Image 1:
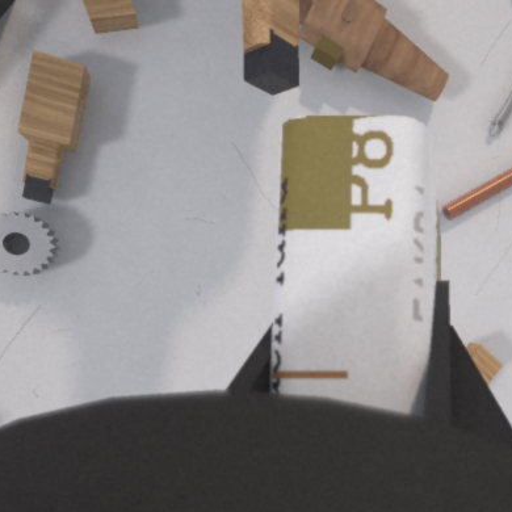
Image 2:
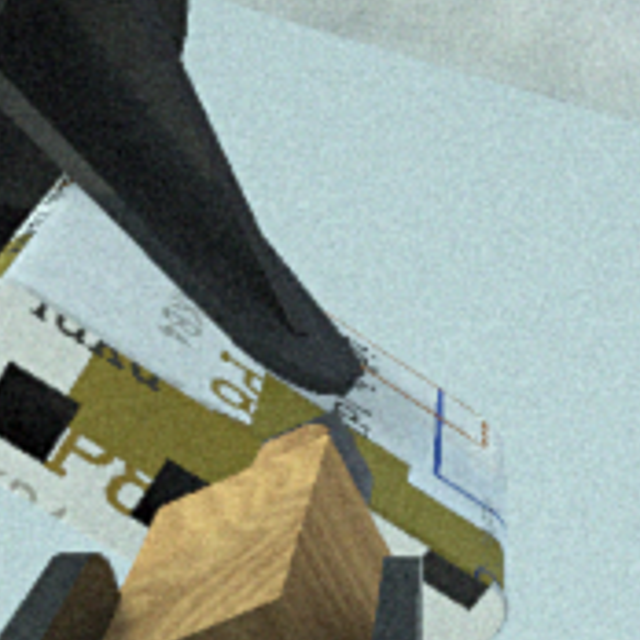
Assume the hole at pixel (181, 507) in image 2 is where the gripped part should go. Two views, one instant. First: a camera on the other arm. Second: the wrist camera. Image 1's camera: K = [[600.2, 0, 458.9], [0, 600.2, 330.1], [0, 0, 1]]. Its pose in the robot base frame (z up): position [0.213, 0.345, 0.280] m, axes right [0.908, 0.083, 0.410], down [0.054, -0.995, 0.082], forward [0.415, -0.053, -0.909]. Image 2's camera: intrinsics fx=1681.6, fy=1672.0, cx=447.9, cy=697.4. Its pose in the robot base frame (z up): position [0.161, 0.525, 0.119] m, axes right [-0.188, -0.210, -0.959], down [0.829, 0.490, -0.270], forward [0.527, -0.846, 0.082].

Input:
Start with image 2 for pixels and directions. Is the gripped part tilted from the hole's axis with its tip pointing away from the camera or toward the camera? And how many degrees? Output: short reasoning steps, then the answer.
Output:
If it were straight, the gripped part would be seen about 25° from end-on
It's seen about 22° from end-on
Its tail end leans 25 - 22 = 3° toward the camera, so its tip points away from the camera
=> 3° away

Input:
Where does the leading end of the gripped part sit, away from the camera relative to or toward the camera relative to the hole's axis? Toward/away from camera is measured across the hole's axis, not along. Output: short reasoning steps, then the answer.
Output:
Image 2: tip at (319,458), hole at (181,507)
Image 1: tip at (272,84), hole at (386,191)
Let g be the gap along the axis, d the offset away from image 2's camera, and s the offset to the right in image 2
s ≈ 11.9 mm
In image 2 it looks -8.5 mm out along the axis: 0.46 g + 0.89 d - 0.06 s = -8.5
In image 1 it looks 20.1 mm out along the axis: 0.94 g - 0.07 d - 0.34 s = 20.1
Solving: g = 24.1 mm, d = -21.2 mm
=> Toward

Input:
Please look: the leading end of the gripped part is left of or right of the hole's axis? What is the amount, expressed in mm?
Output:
11.9 mm right

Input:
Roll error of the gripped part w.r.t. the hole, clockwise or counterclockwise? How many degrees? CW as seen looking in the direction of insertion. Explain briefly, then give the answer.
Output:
Across its tip, its midline runs from (283,474) to (356,442)
Matched to the hole, that would run from (297,489) to (342,427)
So it's rolled about 30° clockwise
=> 30° clockwise

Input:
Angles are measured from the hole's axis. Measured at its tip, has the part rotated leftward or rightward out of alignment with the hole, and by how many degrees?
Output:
Rightward, 2°

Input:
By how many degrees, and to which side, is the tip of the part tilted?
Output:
2° to the right
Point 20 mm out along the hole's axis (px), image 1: (388,92)
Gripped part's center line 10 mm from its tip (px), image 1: (271,36)
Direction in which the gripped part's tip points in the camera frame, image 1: [0.04, 1.00, -0.07]
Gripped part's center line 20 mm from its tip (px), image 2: (293,544)
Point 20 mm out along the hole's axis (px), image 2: (152,594)
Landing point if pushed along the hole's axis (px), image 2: (338,363)
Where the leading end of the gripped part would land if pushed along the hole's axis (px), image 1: (267,199)
